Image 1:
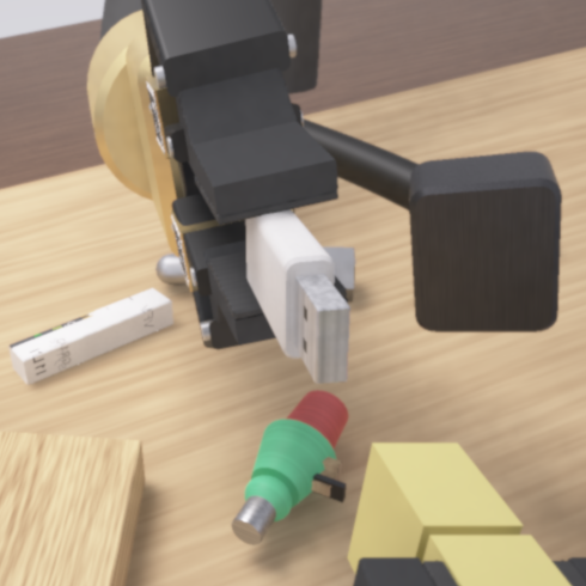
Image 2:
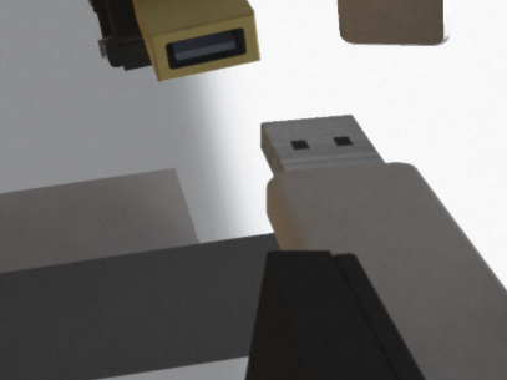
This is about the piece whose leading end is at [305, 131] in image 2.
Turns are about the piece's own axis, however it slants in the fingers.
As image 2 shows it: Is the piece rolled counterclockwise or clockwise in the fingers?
counterclockwise

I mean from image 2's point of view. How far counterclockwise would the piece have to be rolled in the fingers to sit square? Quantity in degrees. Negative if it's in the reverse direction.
-6.9

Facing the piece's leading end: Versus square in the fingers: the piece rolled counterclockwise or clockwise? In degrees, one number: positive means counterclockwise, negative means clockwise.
-6.9

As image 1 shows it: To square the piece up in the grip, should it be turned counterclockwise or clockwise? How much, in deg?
counterclockwise, 6.9°
